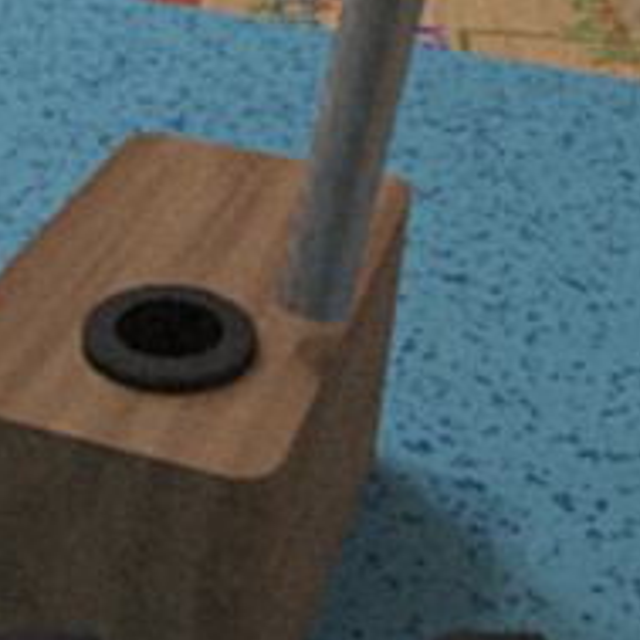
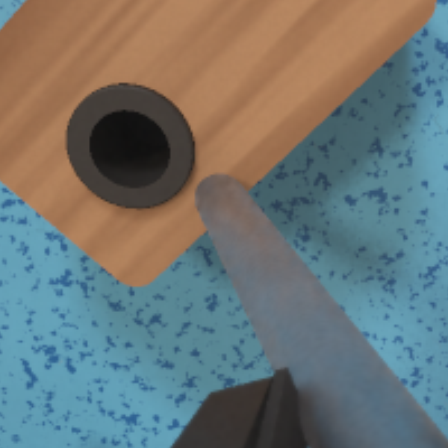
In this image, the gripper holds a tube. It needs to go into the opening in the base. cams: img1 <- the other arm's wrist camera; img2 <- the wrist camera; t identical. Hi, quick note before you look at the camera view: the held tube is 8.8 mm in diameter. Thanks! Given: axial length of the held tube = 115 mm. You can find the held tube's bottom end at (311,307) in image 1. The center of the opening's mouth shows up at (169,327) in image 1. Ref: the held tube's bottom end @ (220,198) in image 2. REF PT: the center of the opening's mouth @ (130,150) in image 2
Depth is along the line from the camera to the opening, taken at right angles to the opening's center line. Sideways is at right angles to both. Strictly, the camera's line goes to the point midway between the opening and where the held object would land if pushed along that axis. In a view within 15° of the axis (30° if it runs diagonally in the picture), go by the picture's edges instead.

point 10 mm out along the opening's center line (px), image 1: (172,255)
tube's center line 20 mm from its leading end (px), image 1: (349,146)
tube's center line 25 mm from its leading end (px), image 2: (241,232)
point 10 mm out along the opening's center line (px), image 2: (118,165)
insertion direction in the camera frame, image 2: [-0.10, -0.46, 0.88]
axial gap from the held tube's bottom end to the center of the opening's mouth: 3.4 mm
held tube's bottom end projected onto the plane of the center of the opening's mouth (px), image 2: (221,193)
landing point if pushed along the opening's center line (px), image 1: (309,331)
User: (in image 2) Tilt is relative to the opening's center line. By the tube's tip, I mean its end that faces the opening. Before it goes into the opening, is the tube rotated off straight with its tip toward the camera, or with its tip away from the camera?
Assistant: It's rotated with its tip away from the camera.
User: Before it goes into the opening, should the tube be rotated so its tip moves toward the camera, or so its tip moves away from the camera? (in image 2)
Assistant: It should be rotated so its tip moves toward the camera.
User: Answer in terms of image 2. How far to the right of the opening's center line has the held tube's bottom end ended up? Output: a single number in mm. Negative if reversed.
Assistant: 16.8
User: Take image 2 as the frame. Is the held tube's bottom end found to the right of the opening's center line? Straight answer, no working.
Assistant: yes
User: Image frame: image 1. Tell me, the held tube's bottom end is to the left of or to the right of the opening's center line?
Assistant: right
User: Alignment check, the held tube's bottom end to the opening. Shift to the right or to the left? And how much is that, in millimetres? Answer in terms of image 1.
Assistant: 16.8 mm left
